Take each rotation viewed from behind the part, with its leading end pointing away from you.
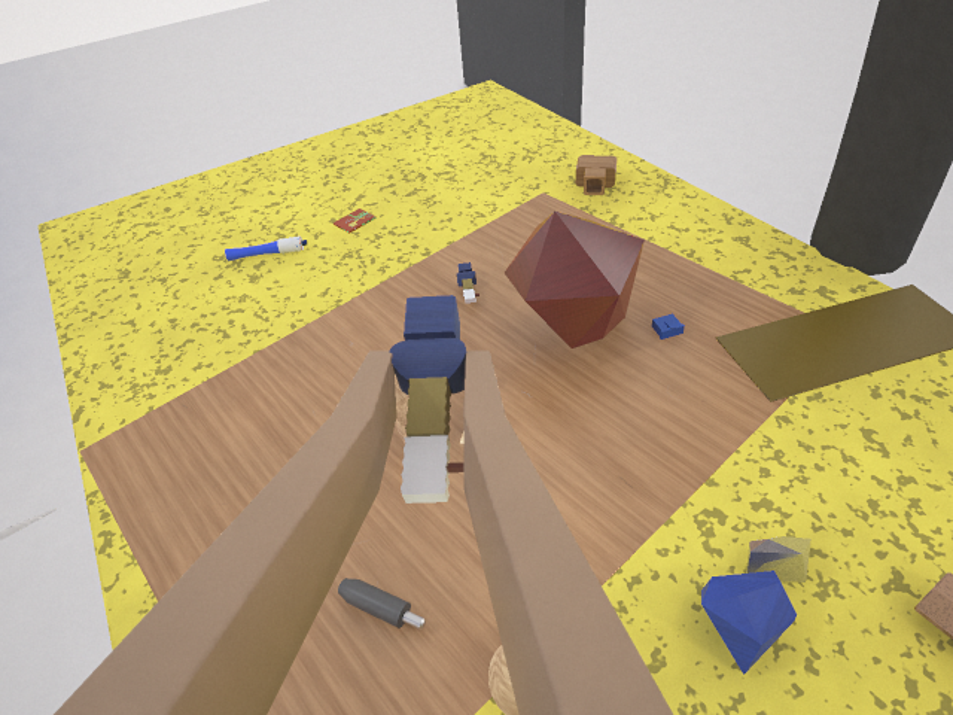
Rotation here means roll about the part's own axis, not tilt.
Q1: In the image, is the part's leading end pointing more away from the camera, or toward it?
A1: away
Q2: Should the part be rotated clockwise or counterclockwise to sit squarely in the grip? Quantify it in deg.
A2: 5° clockwise
